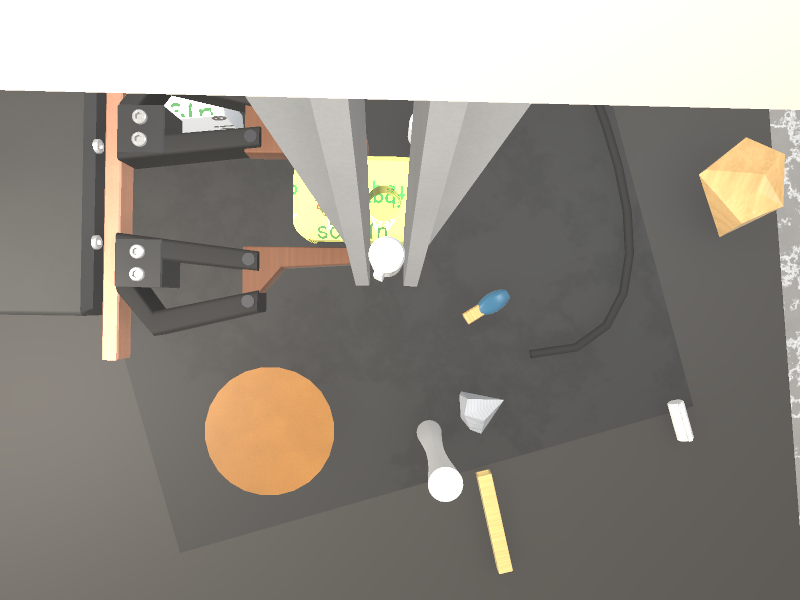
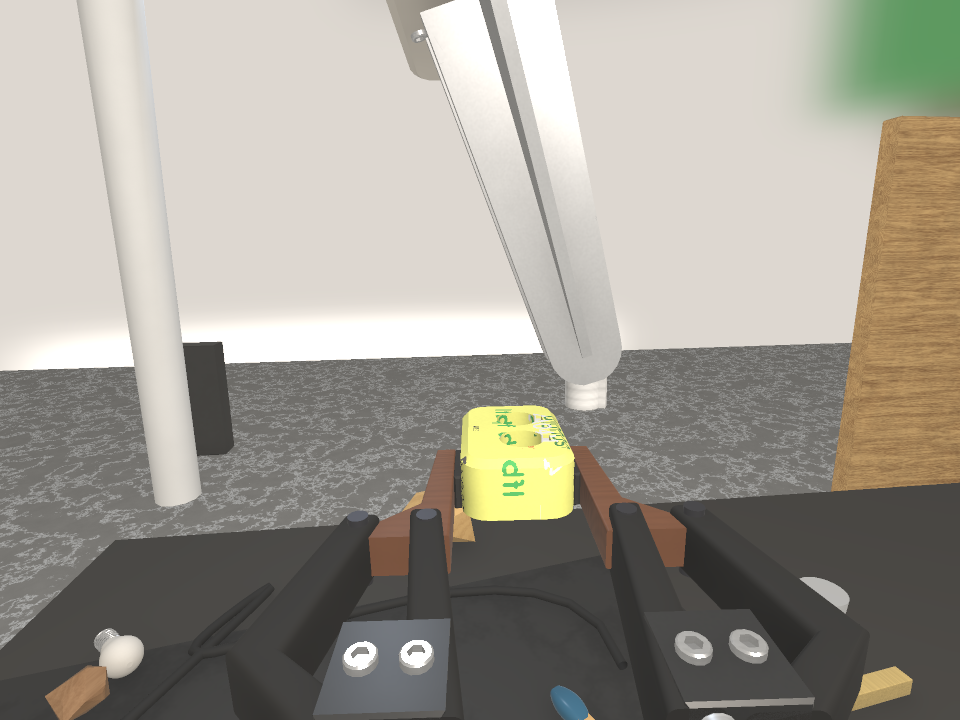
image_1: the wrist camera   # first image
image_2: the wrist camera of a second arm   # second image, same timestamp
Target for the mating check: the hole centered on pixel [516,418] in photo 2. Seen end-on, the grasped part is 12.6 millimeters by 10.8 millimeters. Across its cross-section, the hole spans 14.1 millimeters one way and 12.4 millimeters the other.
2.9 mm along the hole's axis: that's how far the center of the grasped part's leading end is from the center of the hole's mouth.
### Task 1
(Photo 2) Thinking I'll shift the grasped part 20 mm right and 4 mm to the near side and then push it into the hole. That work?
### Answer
Not yet. That move goes the wrong way. Twist the grasped part 22.8 degrees counterclockwise, as seen from its rear end. Move the grasped part 20 mm left and 4 mm to the near side. Then slide it straight in.
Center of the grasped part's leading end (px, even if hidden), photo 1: (386, 261)
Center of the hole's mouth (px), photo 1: (383, 203)
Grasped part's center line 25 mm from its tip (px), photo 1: (386, 255)
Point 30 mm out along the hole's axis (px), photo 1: (383, 184)
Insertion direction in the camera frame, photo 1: [-0.03, 0.00, 1.00]
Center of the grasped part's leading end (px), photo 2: (582, 406)
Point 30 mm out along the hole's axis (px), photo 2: (515, 322)
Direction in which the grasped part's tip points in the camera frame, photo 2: [0.02, 0.98, 0.20]
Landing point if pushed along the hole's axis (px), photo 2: (582, 415)
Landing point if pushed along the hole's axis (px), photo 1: (386, 262)
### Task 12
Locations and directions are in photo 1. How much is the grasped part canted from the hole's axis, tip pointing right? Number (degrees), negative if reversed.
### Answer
0.0
